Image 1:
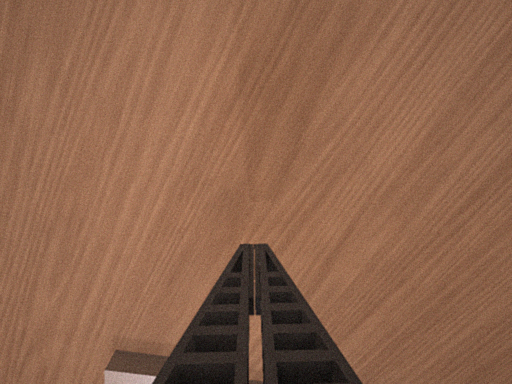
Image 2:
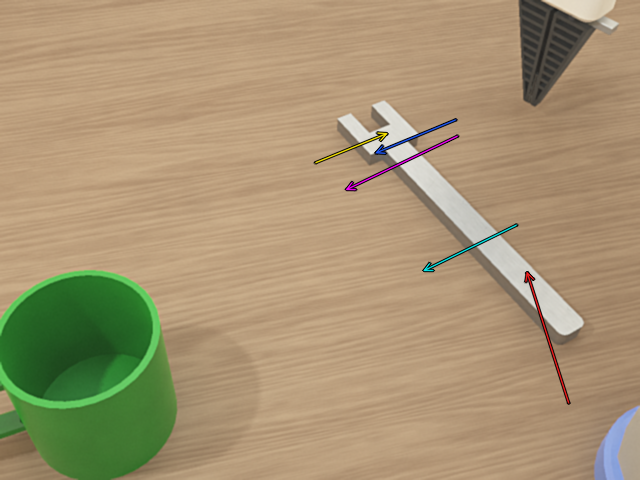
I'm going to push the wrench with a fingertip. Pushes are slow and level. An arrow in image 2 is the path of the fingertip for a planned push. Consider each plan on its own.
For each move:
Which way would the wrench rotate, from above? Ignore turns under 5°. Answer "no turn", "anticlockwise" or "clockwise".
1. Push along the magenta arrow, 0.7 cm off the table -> anticlockwise
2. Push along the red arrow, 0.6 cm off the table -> anticlockwise
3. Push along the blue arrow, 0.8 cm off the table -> anticlockwise
